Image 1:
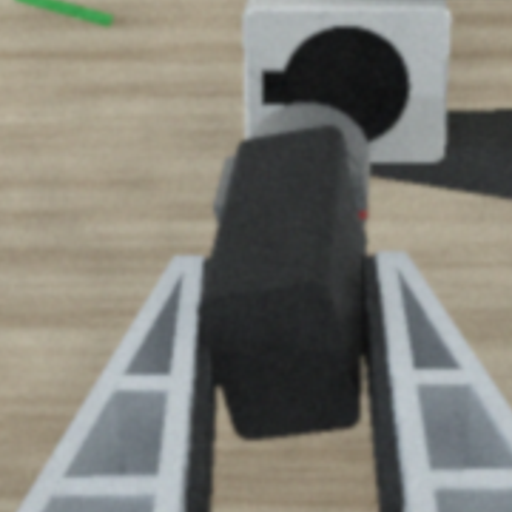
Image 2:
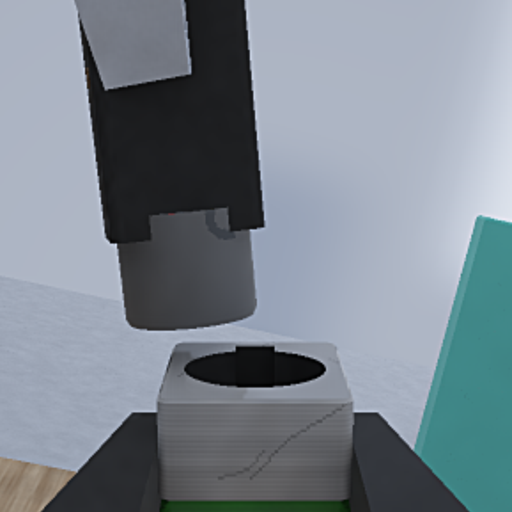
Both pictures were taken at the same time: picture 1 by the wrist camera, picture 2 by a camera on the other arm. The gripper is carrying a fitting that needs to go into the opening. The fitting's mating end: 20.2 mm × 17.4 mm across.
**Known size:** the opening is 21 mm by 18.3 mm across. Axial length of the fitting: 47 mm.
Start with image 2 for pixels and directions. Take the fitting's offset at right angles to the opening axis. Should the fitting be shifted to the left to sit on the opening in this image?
No
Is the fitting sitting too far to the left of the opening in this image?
Yes
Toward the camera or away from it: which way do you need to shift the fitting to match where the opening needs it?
Toward
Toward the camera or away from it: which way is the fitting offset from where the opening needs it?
Away
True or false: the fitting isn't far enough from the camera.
False
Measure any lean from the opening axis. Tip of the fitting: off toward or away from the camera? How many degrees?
Toward, 2°
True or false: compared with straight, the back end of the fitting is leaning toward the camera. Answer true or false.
false
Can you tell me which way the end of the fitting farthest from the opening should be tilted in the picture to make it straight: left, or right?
Right
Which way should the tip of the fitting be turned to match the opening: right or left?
Left
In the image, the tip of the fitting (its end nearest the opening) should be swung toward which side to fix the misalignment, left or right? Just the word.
left
